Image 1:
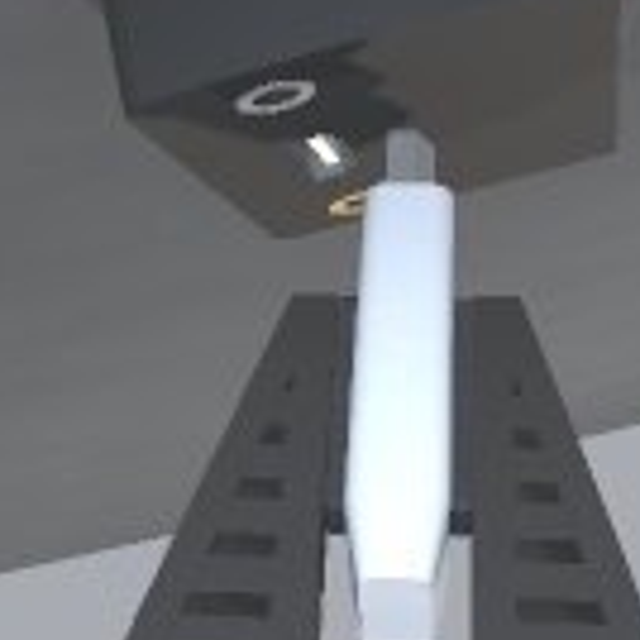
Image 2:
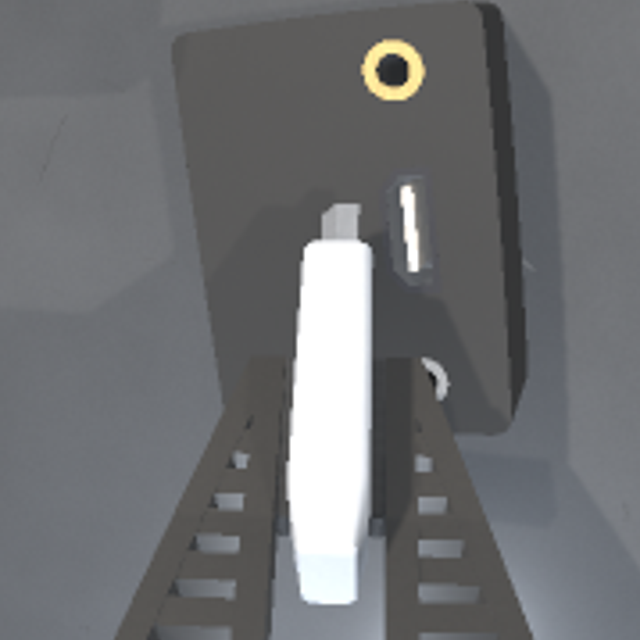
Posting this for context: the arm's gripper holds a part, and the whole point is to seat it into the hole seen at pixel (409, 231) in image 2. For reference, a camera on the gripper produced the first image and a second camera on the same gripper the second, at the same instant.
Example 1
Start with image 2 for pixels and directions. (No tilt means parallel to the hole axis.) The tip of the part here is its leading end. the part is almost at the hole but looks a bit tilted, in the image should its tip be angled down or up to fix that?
its tip should be angled down.
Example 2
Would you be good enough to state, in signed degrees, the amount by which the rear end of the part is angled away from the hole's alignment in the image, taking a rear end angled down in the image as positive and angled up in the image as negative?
+30°
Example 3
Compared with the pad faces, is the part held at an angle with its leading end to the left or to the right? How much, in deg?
0°
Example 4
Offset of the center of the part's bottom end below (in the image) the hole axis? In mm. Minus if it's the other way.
1
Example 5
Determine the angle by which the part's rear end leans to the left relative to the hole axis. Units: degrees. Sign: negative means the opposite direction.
-13
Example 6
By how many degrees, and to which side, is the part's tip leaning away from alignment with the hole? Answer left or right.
13 degrees, left
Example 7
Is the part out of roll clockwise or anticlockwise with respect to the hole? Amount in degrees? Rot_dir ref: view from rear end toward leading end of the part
Clockwise, 11°
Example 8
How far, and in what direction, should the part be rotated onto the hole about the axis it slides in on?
11 degrees counterclockwise
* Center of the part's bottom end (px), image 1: [412, 181]
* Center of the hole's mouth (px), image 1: [325, 157]
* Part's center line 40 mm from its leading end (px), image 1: [399, 533]
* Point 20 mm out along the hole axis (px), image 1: [370, 348]
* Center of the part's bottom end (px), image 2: [340, 242]
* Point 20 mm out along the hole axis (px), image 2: [370, 268]
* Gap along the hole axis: 5 mm
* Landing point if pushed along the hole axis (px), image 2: [351, 234]
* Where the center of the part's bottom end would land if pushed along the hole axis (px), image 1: [401, 135]
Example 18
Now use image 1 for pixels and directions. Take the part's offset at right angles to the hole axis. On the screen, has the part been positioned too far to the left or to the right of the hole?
It has been positioned too far to the right.
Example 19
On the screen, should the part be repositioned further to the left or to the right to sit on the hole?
It should be repositioned further to the left.
